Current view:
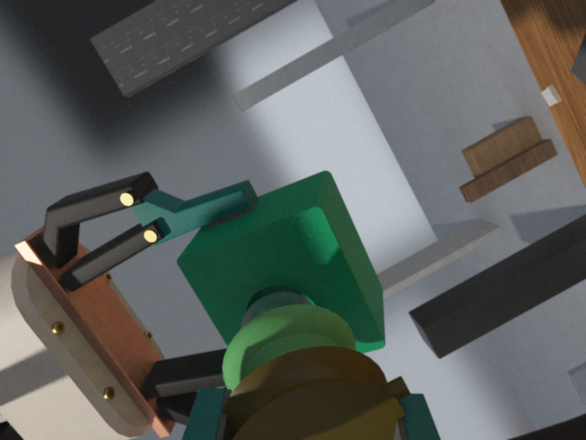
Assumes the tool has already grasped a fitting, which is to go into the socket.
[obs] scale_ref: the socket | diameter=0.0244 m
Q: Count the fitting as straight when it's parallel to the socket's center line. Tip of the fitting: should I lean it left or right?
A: Right.

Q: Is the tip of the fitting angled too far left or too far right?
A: Too far left

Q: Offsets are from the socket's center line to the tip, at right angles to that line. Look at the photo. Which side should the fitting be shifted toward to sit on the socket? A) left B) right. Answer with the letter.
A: B

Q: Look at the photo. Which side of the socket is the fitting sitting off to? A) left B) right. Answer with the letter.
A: A

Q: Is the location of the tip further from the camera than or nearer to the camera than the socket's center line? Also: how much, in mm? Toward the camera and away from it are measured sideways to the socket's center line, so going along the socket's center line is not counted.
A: nearer, 1.8 mm

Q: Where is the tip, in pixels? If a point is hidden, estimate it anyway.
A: (278, 321)

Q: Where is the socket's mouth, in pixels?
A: (282, 317)

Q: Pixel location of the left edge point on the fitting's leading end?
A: (243, 320)

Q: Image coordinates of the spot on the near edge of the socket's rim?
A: (290, 287)

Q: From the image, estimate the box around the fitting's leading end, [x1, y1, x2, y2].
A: [242, 291, 313, 349]

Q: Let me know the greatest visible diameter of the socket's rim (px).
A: 75 px

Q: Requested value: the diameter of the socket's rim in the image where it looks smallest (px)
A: 60 px

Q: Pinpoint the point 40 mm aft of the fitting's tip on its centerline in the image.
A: (311, 427)

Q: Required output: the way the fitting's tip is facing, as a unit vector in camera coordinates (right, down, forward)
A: [-0.23, -0.46, 0.86]

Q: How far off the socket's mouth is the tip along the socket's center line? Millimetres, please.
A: 4.8 mm

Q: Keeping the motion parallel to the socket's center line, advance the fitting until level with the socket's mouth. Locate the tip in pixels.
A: (281, 312)

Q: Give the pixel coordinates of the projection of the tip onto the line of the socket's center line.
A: (280, 326)

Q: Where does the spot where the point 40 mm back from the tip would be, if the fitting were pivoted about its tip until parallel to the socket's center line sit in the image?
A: (249, 423)
